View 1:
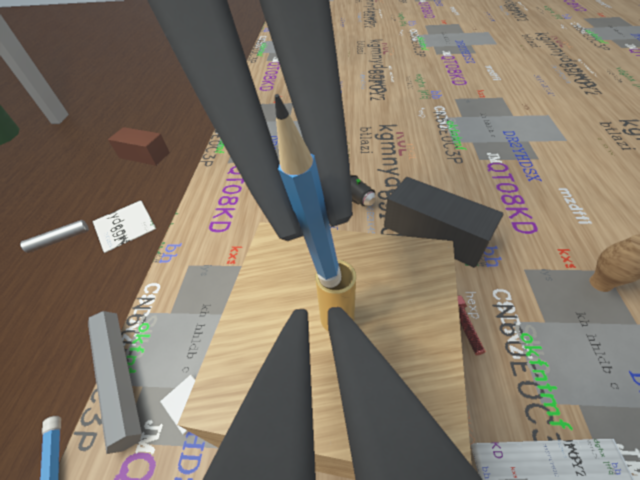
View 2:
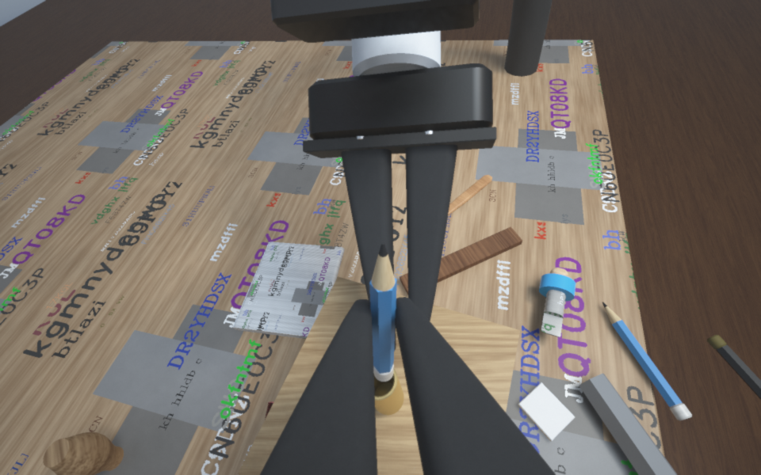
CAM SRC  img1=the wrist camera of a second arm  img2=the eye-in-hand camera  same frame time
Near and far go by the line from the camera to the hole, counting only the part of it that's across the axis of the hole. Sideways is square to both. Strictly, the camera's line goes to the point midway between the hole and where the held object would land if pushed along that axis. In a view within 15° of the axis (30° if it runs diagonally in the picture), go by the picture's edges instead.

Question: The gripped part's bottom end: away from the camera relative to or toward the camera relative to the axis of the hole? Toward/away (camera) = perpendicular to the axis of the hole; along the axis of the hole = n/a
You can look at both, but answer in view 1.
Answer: Toward
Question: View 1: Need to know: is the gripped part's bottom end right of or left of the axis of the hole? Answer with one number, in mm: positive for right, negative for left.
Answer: -2.3
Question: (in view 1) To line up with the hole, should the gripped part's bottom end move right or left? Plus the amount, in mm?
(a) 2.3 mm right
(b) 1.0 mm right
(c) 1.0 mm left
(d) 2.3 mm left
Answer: a
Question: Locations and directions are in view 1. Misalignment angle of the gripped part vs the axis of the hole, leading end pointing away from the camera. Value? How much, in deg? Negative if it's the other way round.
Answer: 10
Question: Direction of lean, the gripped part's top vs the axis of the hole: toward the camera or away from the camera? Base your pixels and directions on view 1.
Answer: Toward
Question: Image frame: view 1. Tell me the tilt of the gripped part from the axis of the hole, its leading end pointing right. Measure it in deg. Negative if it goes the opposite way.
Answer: 5
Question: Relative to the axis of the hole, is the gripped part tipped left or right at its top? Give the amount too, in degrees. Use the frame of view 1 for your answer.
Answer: Left, 5°
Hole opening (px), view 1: (335, 275)
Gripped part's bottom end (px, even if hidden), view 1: (330, 278)
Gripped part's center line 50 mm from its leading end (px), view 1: (311, 213)
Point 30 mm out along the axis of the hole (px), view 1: (334, 230)
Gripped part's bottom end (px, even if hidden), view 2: (383, 372)
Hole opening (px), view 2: (378, 379)
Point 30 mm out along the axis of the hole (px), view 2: (369, 361)
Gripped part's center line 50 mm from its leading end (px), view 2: (383, 317)
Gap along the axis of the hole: 2.4 mm
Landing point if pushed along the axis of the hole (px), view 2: (384, 374)
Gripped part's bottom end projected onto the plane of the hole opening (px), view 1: (330, 281)
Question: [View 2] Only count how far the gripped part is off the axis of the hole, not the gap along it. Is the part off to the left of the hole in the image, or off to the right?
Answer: It's off to the right.
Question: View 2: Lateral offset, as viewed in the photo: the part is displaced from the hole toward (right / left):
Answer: Right
